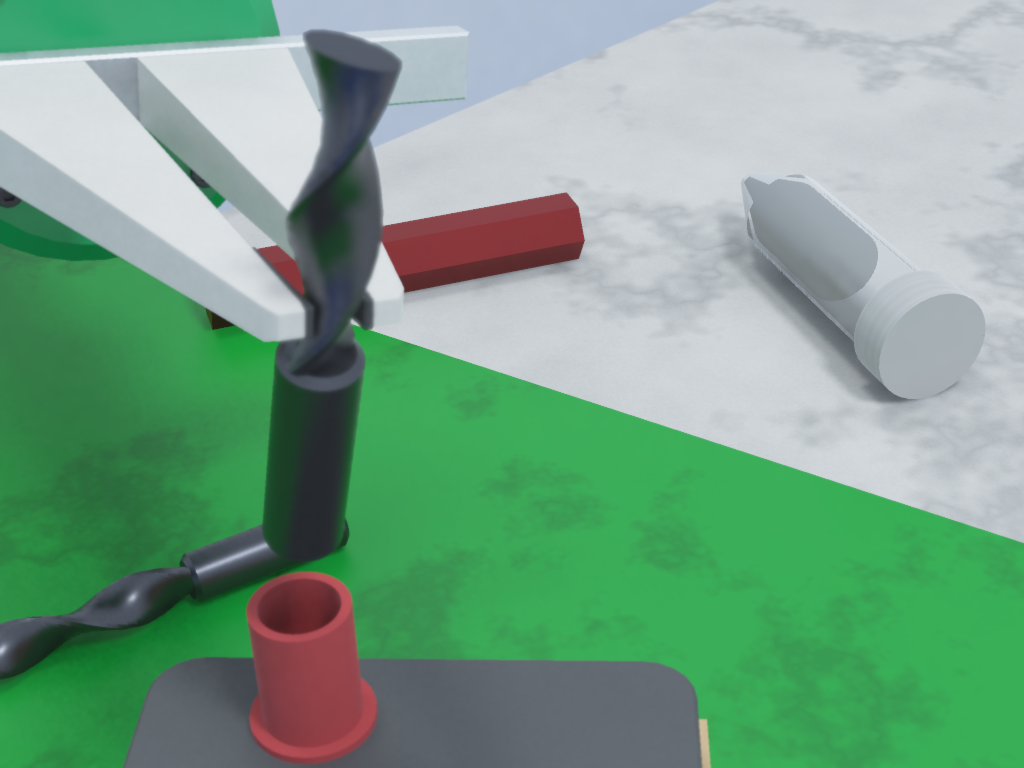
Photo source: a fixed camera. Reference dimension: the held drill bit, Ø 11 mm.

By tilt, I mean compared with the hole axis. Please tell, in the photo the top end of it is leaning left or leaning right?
right

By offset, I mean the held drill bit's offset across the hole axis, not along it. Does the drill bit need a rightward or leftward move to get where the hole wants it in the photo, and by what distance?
Leftward, 1.7 mm

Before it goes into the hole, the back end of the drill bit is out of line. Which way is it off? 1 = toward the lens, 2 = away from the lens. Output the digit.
1

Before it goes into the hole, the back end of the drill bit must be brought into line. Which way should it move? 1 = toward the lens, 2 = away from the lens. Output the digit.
2

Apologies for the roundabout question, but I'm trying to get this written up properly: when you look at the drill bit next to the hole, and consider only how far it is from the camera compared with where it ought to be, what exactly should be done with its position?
Move it farther from the camera

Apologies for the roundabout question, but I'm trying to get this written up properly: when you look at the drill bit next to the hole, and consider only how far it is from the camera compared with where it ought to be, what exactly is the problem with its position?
It's too close to the camera

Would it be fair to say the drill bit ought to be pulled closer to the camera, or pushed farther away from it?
pushed
